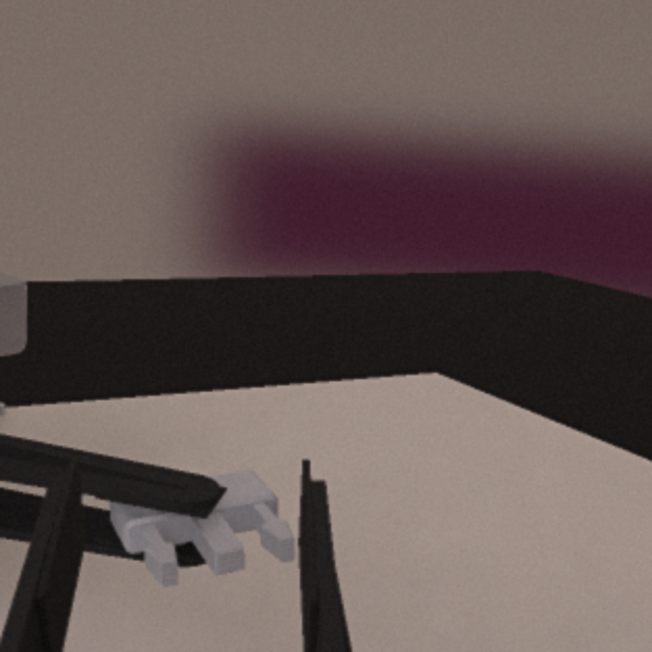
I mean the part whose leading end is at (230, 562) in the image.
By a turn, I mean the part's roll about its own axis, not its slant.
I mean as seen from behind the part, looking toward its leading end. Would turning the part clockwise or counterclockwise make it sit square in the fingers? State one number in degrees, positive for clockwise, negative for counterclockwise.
-5
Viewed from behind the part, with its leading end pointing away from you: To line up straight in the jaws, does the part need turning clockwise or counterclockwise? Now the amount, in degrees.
Counterclockwise, 5°
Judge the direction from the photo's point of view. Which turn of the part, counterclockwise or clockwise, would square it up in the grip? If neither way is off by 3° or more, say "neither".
Clockwise
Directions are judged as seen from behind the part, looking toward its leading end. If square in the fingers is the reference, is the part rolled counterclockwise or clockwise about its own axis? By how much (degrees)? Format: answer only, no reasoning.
Clockwise, 5°
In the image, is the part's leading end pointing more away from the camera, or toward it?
Toward
